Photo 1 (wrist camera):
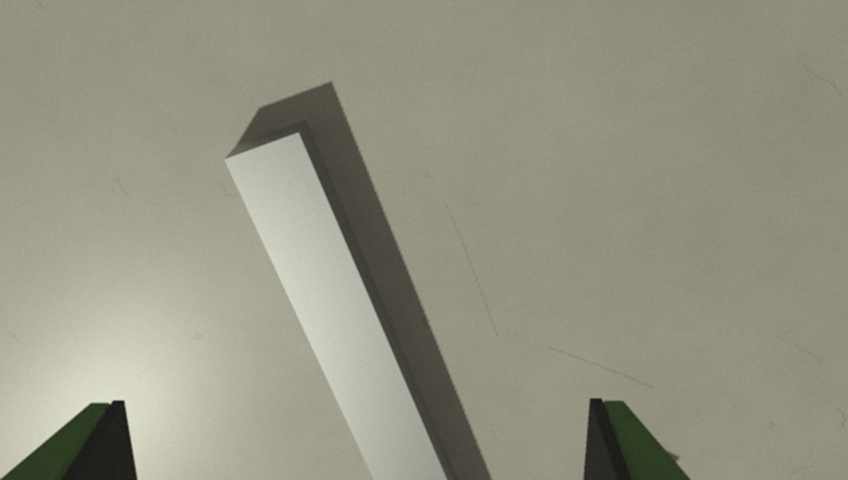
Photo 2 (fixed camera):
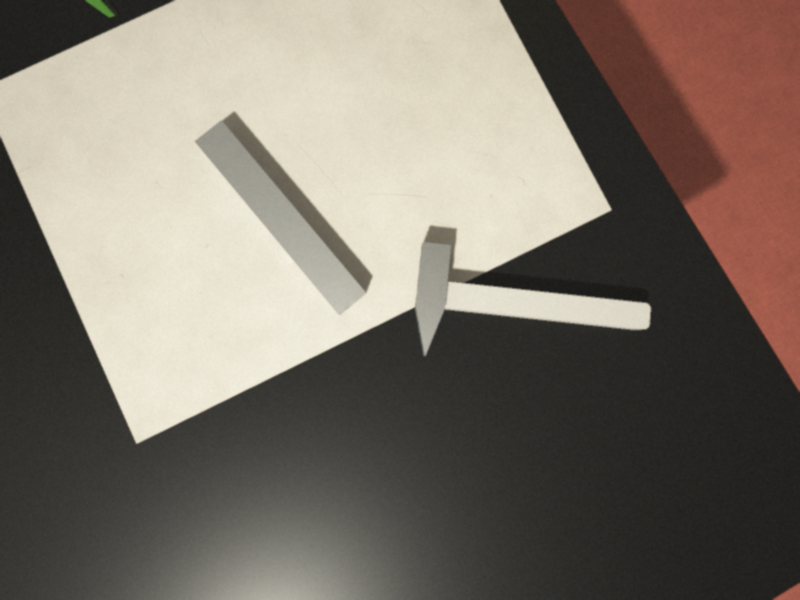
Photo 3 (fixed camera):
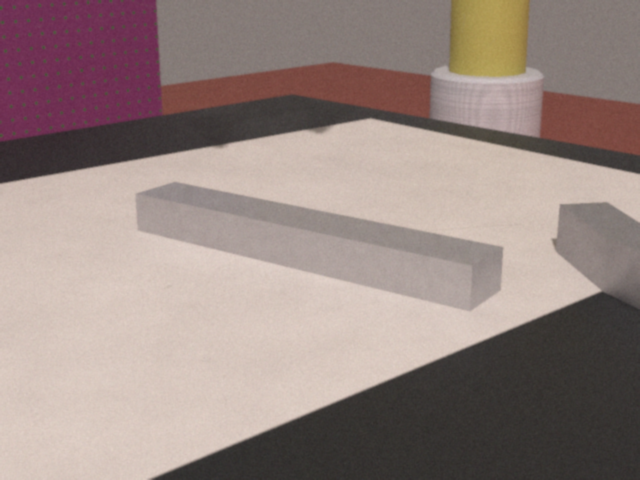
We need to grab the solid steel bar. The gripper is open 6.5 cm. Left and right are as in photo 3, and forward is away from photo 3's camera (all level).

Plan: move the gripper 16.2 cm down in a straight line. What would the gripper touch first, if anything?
The solid steel bar
